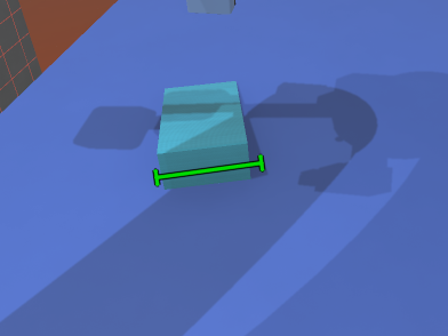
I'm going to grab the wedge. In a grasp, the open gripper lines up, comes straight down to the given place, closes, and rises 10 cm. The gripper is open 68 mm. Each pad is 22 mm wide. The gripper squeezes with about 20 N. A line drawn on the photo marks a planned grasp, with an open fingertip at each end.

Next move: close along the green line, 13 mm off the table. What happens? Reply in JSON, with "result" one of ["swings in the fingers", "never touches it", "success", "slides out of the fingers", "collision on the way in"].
{"result": "success"}
